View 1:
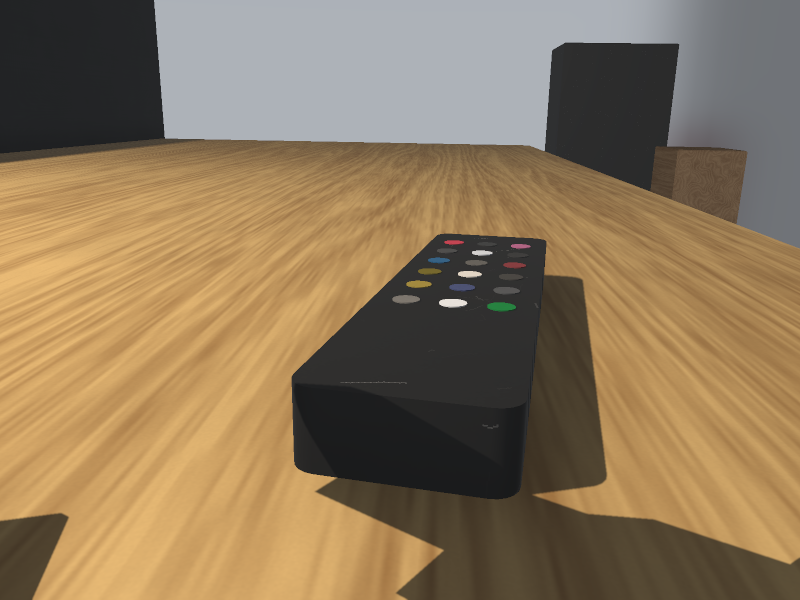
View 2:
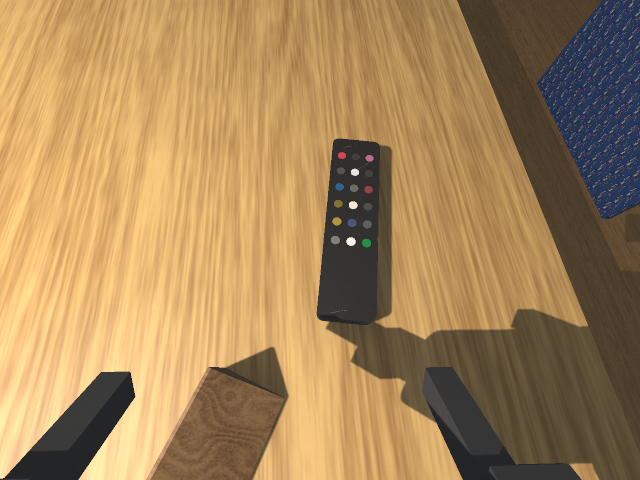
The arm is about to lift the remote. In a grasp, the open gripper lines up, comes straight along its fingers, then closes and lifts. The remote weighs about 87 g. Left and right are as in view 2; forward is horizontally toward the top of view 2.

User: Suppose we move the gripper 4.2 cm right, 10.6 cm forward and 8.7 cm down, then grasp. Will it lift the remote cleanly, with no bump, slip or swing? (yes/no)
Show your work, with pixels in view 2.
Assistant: Open fingertips: (280, 226) and (419, 227)
Their height above the table: 1.7 cm
Way in: clear.
The fingers overlap it by 0.4 cm from their tips.
Width at the pads: 4.1 cm
Once gripped, the pads press on it about 10° from head-on.
Weight: about 87 g
Center of mass: (350, 223)
The pads can hold that.
Answer: yes

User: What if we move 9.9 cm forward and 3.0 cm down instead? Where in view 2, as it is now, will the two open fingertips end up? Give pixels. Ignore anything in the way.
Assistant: (200, 195) and (384, 196)
